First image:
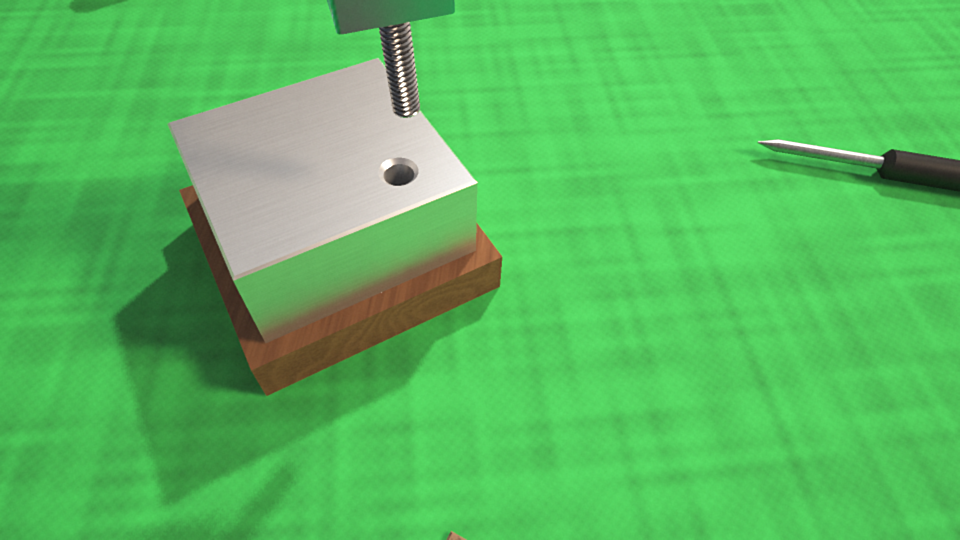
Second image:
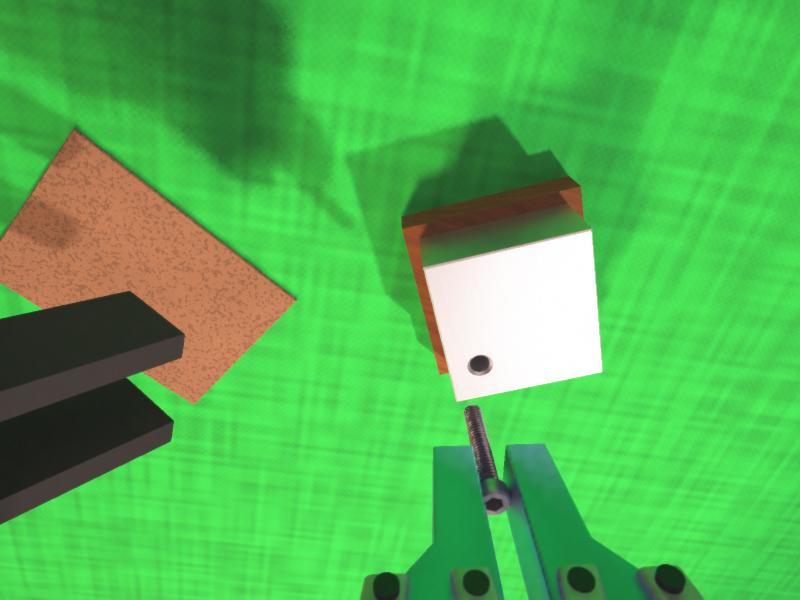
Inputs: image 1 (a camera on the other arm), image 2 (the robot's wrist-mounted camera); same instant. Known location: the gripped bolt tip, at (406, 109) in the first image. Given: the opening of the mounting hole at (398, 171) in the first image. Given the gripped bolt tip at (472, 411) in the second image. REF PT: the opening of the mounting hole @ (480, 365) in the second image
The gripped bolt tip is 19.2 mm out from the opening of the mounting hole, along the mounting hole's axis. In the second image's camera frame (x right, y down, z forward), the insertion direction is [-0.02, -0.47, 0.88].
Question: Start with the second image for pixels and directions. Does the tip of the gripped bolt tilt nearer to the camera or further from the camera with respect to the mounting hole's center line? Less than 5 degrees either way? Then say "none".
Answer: none

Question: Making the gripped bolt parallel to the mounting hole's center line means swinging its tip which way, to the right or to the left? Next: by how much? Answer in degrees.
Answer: 1 degree right

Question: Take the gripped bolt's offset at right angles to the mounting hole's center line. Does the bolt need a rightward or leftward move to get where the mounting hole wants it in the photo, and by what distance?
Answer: Rightward, 5.5 mm

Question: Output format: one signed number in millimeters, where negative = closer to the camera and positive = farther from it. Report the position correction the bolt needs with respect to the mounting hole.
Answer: -0.6

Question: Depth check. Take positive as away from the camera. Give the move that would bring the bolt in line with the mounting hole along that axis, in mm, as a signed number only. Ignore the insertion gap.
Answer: -0.6
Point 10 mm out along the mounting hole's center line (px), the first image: (394, 133)
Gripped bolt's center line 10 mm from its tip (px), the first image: (399, 59)
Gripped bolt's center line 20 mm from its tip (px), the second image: (484, 461)
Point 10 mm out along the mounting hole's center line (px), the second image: (485, 385)
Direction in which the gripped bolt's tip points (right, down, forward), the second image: [-0.02, -0.43, 0.90]
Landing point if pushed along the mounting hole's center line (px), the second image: (463, 370)
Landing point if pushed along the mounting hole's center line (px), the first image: (413, 187)

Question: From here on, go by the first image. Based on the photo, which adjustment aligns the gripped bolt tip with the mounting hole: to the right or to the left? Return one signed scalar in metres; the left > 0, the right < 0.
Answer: 0.0027

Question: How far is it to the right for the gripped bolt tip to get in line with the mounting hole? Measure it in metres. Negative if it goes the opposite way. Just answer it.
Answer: -0.0027

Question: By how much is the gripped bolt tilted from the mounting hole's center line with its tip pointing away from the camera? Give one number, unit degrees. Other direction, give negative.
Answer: 0
